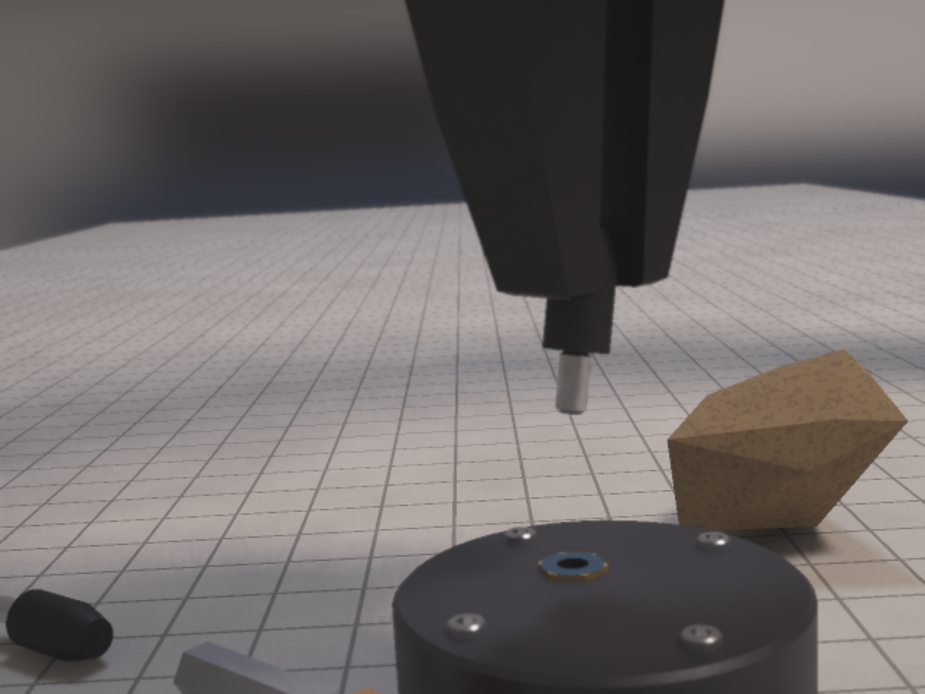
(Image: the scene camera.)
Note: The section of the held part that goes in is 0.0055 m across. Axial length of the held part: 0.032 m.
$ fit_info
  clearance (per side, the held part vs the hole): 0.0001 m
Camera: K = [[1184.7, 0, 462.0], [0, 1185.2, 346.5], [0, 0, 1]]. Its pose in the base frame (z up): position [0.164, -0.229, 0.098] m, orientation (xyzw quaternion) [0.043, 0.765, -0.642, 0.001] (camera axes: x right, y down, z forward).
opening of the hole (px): (572, 563)
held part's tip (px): (570, 413)
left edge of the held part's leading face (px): (559, 412)
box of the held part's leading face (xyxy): [559, 412, 581, 415]
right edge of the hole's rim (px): (588, 563)
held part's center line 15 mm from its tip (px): (578, 327)
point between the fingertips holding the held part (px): (583, 289)
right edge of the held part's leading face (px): (581, 414)
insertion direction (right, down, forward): [0.06, 0.98, 0.17]
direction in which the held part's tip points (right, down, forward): [-0.08, 1.00, 0.05]
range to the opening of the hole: 21.6 cm
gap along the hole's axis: 28 mm
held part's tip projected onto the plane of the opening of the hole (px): (576, 564)
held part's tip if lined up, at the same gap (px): (566, 412)

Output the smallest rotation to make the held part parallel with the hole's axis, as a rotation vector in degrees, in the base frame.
[-6, 8, 0]

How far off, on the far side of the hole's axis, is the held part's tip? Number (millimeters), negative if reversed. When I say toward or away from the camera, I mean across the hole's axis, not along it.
-1

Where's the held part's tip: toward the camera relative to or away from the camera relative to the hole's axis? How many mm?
toward, 1 mm

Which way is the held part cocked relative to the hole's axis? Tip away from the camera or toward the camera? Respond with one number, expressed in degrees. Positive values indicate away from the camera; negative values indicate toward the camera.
-8

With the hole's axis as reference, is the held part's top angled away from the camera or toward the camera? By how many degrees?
away, 8°

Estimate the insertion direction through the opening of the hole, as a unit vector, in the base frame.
[0.00, 0.00, -1.00]

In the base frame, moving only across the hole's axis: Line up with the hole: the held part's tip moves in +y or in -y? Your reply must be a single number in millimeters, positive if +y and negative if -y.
-1
